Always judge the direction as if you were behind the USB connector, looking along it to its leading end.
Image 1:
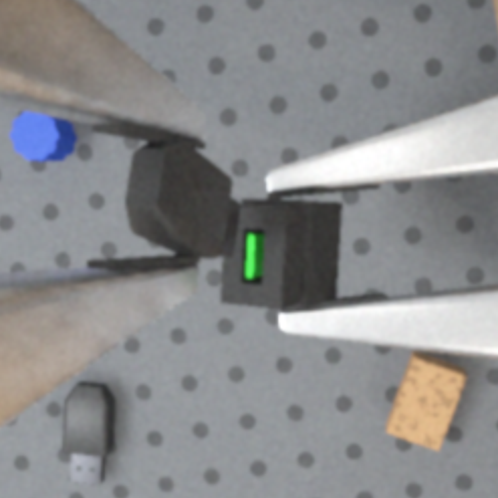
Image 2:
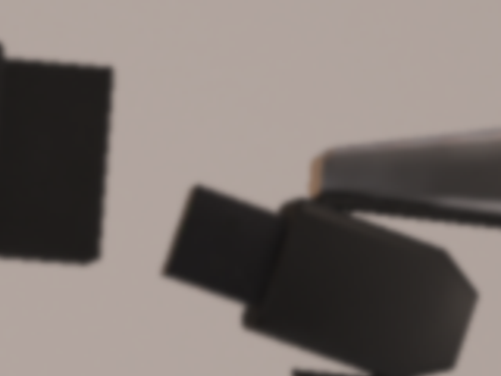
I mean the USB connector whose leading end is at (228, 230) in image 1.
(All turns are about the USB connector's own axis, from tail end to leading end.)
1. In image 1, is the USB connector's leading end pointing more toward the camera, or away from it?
away
